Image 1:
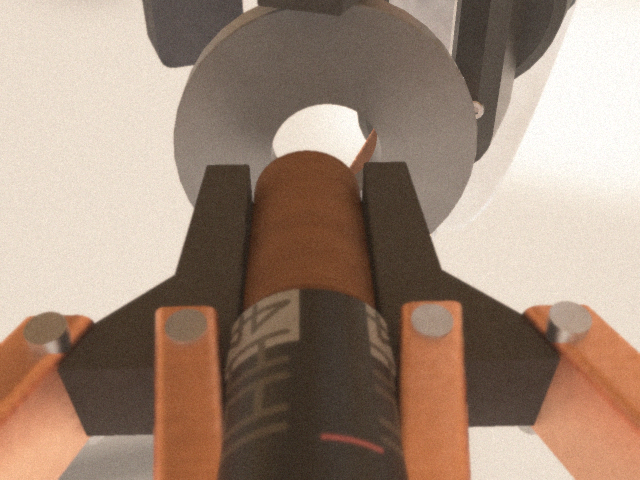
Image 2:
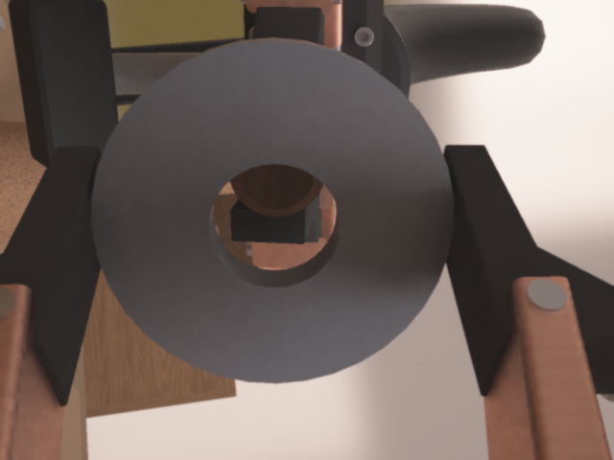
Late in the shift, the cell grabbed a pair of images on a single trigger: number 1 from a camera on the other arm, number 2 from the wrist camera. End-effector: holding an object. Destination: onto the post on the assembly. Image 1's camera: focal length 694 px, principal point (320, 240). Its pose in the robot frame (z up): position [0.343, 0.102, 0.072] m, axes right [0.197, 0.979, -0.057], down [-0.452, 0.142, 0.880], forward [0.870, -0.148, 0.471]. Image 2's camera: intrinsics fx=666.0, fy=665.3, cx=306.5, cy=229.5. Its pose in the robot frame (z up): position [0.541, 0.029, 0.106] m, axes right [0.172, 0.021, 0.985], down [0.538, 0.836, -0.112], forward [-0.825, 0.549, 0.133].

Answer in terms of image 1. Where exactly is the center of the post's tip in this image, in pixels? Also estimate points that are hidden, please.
(307, 190)

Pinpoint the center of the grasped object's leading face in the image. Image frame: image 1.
(326, 155)

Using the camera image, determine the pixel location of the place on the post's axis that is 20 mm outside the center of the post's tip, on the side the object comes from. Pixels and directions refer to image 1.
(306, 132)

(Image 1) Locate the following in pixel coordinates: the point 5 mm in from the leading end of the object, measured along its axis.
(325, 142)

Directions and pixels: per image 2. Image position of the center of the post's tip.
(276, 173)

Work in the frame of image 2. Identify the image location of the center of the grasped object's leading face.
(274, 213)

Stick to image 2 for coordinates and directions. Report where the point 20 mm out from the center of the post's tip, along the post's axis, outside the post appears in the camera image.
(275, 211)

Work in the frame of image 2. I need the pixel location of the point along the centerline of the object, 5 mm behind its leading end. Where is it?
(275, 224)

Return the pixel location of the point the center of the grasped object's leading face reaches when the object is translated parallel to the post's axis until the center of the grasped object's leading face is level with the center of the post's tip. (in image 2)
(275, 192)

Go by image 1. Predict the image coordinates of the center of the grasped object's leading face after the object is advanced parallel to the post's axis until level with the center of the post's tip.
(328, 188)

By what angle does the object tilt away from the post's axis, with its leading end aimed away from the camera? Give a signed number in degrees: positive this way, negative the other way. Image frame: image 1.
-1

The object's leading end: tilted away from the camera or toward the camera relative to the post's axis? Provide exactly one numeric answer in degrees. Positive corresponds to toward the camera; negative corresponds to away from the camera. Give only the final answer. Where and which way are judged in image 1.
1

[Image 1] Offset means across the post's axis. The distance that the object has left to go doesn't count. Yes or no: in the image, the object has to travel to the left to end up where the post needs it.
Yes

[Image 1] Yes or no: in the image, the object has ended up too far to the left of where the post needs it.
No
